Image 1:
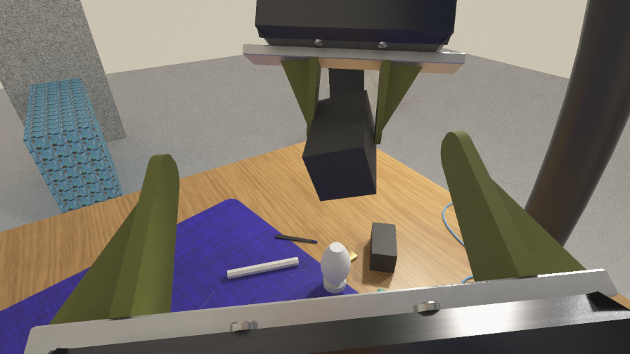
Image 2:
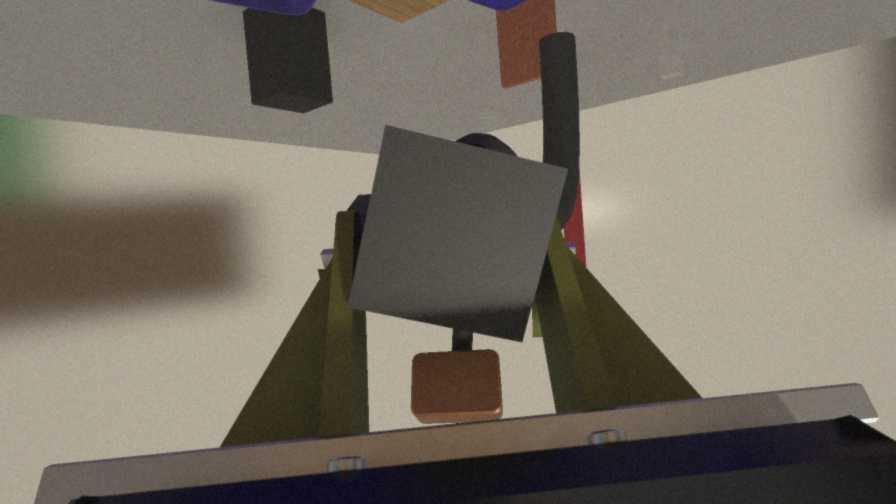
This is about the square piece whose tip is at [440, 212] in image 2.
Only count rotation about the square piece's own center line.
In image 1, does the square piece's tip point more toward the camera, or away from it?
Toward

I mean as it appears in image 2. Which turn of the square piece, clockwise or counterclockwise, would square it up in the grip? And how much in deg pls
Counterclockwise, 17.2°
